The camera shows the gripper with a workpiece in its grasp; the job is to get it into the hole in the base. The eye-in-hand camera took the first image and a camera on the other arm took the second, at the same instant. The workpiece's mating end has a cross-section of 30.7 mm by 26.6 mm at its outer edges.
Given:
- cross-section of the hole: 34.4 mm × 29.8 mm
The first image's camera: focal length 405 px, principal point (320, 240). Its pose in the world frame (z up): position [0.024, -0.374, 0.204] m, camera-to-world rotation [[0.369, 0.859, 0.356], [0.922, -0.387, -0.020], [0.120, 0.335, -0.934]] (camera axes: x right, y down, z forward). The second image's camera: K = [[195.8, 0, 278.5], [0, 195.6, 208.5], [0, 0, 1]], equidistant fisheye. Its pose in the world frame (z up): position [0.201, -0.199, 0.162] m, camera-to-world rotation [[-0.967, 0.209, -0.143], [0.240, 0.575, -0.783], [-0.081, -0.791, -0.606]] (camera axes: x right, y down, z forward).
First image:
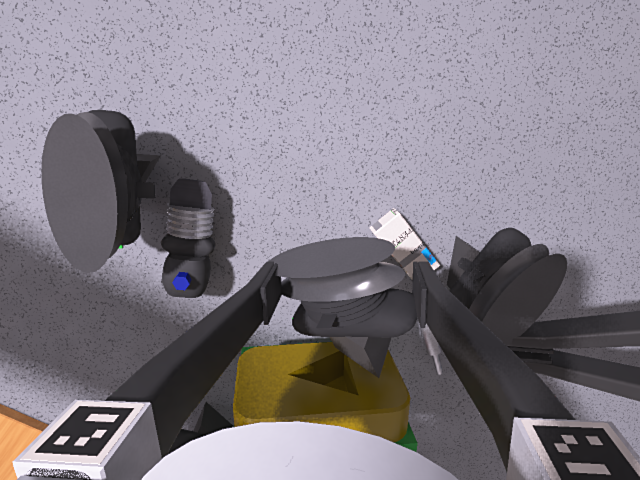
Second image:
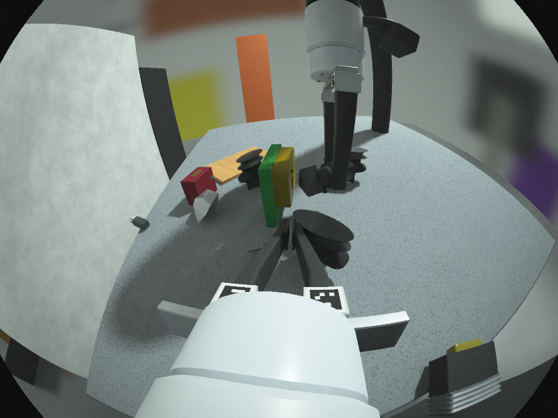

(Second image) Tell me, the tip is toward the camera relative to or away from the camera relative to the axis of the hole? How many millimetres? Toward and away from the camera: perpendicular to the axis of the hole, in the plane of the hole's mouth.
toward, 16.7 mm
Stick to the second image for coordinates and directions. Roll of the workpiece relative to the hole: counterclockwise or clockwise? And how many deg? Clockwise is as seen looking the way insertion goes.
clockwise, 32 deg
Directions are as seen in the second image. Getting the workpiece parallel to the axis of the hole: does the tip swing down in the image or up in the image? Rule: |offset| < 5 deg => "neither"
up
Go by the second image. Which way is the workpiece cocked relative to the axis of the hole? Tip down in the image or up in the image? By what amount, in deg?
down, 18 deg
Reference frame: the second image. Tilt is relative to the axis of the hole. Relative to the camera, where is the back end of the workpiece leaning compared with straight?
Away from the camera
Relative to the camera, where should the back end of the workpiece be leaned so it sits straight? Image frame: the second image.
Toward the camera
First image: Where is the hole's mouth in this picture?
(329, 371)
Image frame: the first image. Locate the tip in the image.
(370, 350)
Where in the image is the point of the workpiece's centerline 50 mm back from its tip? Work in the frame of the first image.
(329, 265)
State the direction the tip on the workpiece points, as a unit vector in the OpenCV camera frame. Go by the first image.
[0.38, 0.80, 0.46]
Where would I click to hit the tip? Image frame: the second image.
(301, 184)
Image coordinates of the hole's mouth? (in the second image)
(292, 178)
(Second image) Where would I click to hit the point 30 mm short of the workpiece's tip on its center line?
(325, 176)
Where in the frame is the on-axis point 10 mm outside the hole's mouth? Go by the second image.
(300, 178)
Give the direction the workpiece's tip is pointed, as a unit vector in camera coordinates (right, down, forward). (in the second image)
[-0.94, 0.32, -0.10]
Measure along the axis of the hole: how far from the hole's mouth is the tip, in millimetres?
11.7 mm
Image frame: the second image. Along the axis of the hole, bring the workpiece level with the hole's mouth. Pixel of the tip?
(291, 183)
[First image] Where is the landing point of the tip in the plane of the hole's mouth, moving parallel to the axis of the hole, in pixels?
(368, 371)
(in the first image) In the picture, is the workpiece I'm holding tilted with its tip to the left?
No
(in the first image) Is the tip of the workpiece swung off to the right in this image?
Yes.
